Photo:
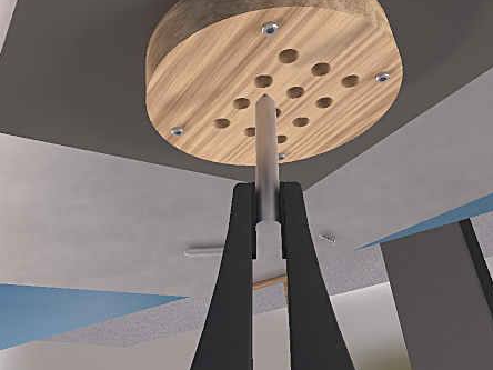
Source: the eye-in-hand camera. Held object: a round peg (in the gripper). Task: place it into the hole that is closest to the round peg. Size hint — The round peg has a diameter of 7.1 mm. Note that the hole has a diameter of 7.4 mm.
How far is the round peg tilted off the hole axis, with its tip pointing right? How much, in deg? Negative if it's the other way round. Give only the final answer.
5.5
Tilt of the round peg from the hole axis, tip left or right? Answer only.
right
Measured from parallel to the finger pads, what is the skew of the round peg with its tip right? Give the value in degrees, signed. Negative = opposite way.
0.0
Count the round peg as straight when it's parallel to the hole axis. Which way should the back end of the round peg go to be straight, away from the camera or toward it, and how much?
Away from the camera, 7.2 degrees.
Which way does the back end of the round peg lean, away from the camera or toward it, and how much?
Toward the camera, 7.2 degrees.
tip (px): [265, 95]
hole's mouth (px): [263, 81]
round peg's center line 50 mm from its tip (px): [268, 223]
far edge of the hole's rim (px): [264, 87]
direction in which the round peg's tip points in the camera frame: [-0.02, -0.80, 0.59]
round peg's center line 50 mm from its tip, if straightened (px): [286, 230]
